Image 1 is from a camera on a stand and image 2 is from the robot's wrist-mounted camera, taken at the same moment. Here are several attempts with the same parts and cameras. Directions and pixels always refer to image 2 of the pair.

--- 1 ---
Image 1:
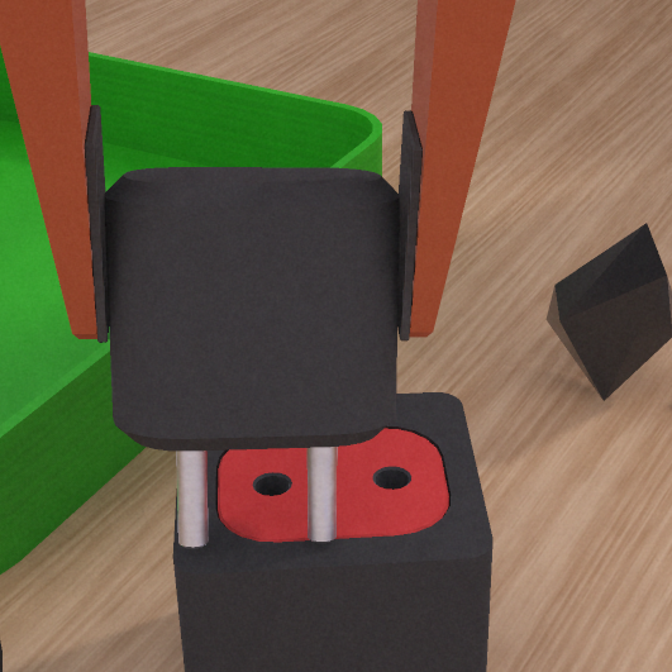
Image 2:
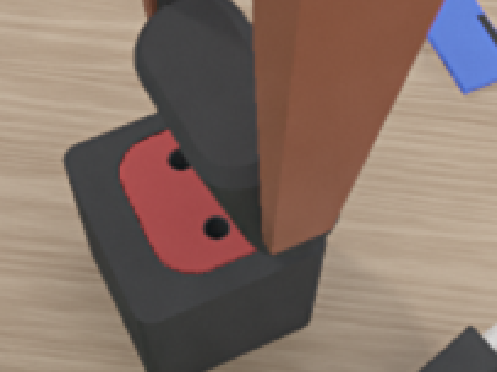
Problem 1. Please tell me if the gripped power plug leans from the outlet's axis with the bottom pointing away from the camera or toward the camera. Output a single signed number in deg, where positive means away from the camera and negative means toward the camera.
6
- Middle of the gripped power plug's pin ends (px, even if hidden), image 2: (286, 206)
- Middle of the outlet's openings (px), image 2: (198, 193)

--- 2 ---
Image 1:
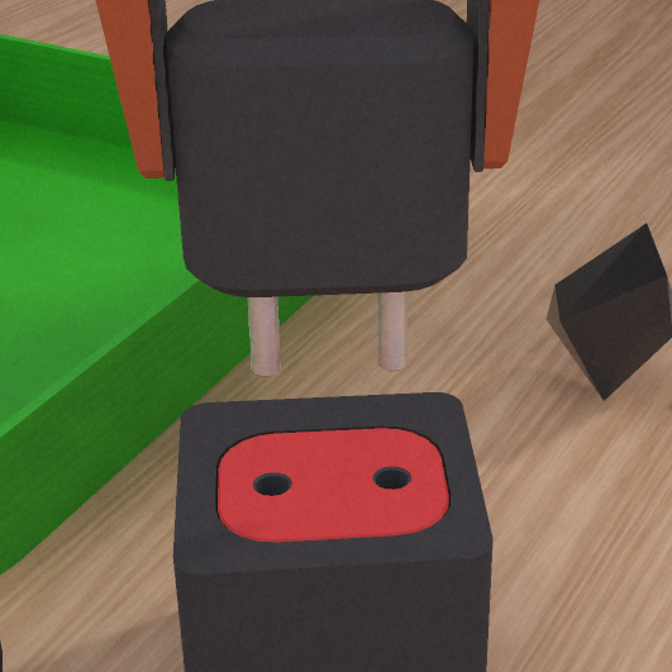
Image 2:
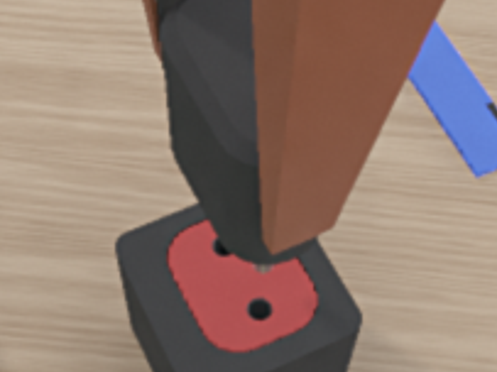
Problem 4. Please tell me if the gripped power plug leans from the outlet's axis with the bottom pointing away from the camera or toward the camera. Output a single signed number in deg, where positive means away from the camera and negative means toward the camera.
0
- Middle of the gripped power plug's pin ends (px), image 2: (243, 231)
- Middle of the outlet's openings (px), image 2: (241, 277)

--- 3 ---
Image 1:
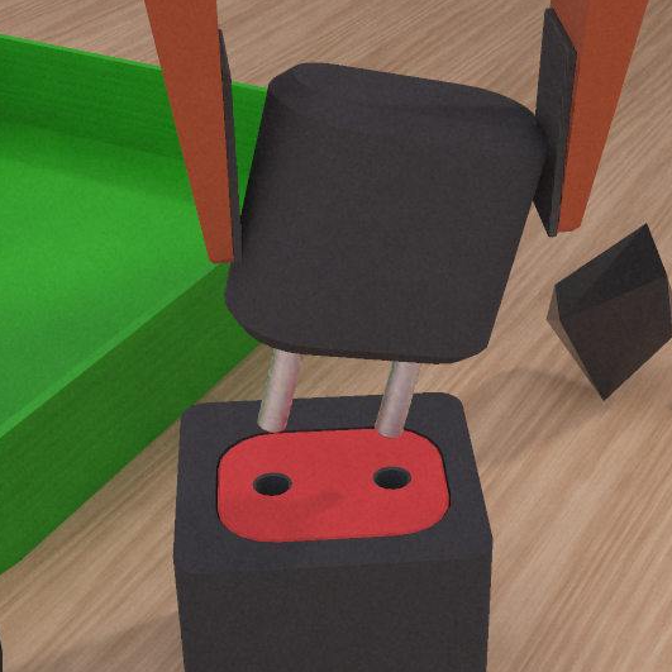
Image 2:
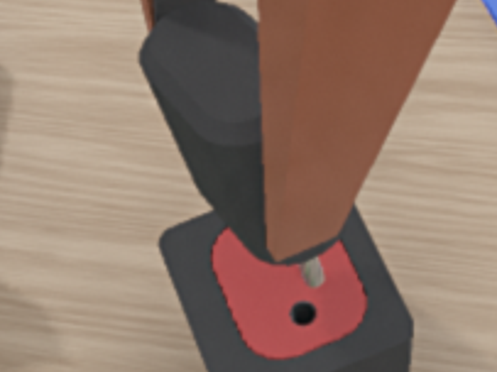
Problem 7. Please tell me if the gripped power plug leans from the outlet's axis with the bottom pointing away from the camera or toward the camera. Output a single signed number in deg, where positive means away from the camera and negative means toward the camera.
-13
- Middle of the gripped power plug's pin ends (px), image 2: (291, 253)
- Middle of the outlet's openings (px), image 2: (287, 277)
